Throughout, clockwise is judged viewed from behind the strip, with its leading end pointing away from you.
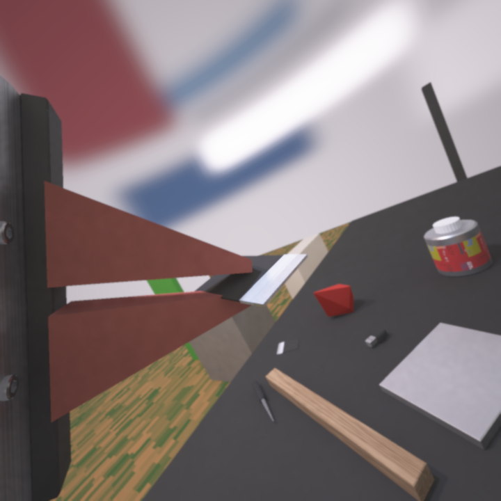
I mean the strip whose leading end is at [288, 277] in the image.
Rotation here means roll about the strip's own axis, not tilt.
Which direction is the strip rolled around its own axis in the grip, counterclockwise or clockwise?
Clockwise
